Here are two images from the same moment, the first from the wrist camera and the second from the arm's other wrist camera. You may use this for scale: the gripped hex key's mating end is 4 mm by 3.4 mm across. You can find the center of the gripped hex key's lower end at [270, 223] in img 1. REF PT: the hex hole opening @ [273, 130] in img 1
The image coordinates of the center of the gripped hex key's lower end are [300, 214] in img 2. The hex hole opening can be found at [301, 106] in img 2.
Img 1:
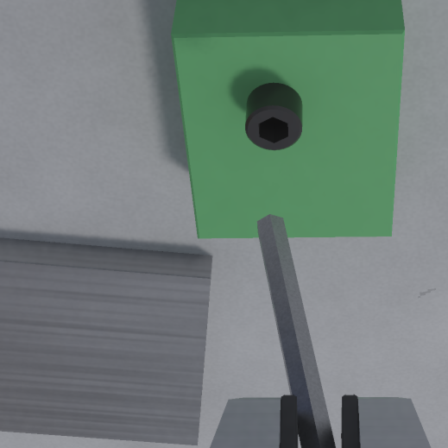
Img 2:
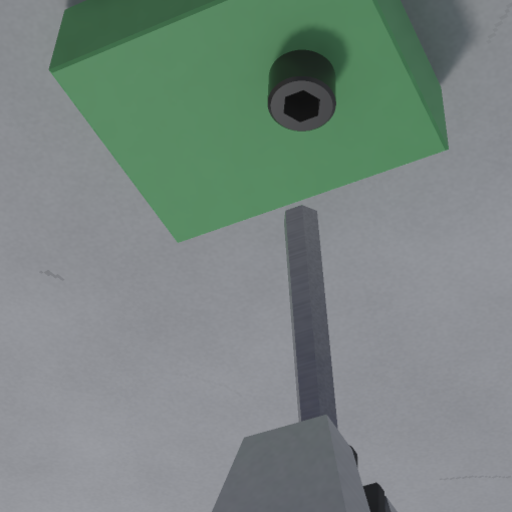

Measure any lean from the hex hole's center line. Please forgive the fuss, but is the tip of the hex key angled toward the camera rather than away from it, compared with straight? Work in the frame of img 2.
Yes

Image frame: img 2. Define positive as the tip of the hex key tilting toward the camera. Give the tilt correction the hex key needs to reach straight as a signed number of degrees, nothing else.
-9.0

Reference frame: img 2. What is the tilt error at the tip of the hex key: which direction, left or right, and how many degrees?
Left, 4.4°

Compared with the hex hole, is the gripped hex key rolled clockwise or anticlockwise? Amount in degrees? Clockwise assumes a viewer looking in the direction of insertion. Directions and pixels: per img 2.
0.0 degrees
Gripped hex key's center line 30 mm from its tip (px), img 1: [310, 410]
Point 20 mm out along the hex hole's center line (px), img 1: [269, 227]
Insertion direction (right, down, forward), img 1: [0.02, -0.72, 0.70]
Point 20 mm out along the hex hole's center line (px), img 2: [300, 219]
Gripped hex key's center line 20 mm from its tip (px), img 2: [313, 373]
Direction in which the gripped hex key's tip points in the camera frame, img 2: [-0.06, -0.81, 0.58]
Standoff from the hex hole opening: 19.2 mm
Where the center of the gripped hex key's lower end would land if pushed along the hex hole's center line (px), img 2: [301, 106]
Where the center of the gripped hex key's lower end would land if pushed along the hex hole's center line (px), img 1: [273, 130]

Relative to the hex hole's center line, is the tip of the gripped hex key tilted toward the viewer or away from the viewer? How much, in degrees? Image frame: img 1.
Away, 0.8 degrees

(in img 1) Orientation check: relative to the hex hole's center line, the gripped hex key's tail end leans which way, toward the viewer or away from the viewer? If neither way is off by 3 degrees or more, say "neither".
neither

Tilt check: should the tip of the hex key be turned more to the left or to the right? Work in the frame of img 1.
right
